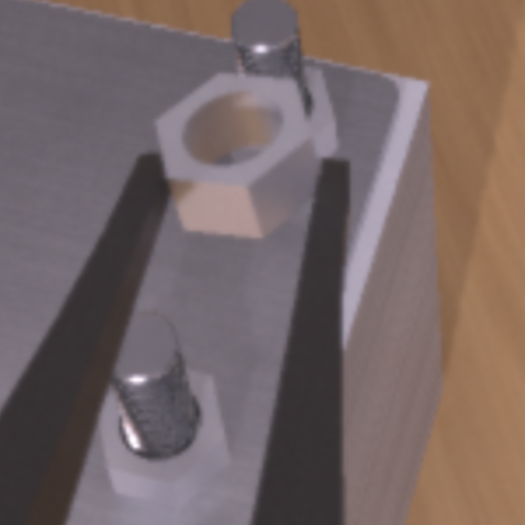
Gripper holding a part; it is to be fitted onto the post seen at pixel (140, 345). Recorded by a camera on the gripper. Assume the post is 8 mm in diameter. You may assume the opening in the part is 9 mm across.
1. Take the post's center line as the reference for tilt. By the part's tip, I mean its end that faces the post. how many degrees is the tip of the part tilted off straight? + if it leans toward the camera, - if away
+14°

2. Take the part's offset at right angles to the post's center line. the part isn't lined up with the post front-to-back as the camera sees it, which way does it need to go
back, away from the camera

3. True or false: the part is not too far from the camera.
True

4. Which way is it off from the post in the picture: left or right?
Right

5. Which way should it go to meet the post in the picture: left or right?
Left
